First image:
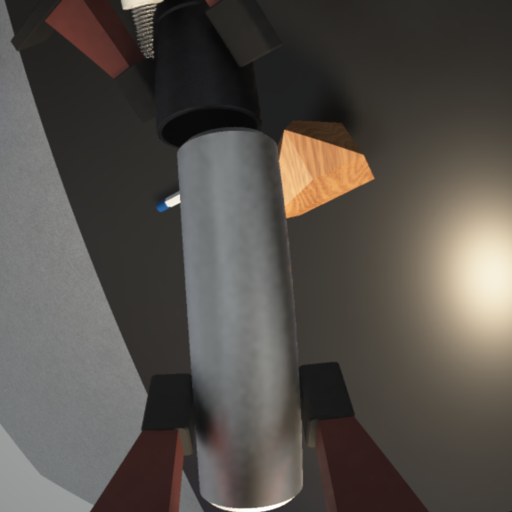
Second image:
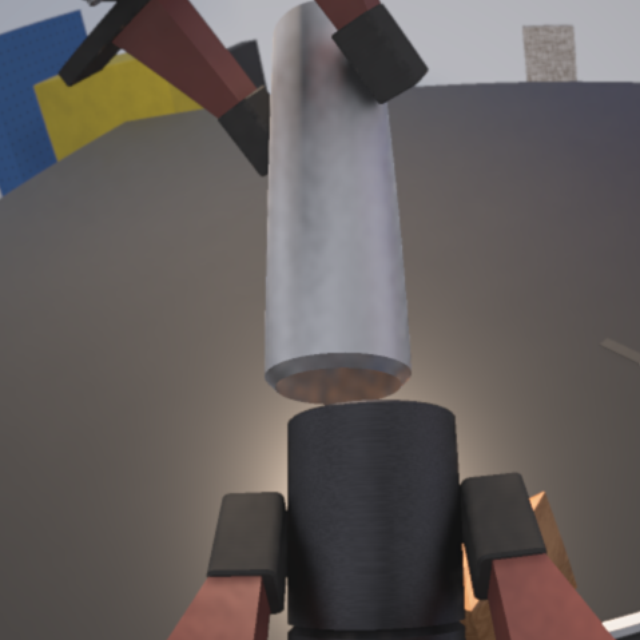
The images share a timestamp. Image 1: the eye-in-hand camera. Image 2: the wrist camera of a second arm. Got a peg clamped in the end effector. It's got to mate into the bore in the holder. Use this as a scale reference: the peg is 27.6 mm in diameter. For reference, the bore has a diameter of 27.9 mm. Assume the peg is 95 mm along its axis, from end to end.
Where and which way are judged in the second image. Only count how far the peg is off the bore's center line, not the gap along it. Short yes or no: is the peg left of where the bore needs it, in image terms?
Yes

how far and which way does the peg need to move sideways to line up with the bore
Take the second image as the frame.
5.9 mm right
